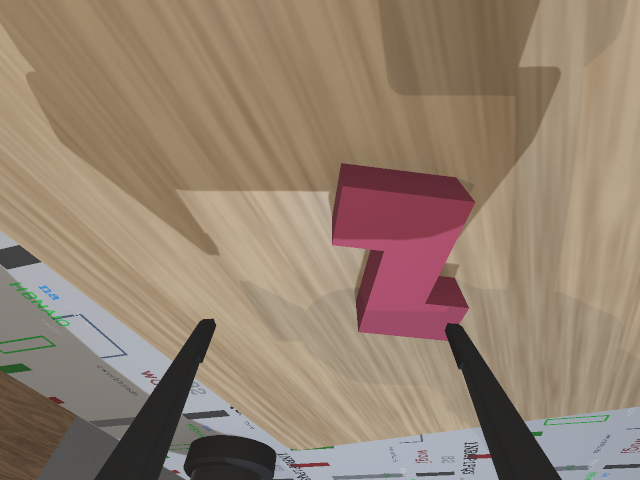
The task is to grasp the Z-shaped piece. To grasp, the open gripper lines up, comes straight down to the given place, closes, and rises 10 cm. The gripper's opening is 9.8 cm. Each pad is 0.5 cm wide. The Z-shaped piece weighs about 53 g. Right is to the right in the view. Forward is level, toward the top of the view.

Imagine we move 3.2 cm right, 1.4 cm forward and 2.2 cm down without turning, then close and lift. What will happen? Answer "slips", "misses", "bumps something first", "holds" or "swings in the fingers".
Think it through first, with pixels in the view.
Open fingertips: (293, 266) and (511, 269)
Their height above the table: 0.9 cm
Way in: clear.
The fingers overlap it by 1.1 cm from their tips.
Width at the pads: 2.5 cm
Once gripped, the pads press on it about 5° from head-on.
Weight: about 53 g
Center of mass: (401, 263), 0.3 cm horizontally from the middle of where it's gripped
The pads can hold that.
Answer: holds
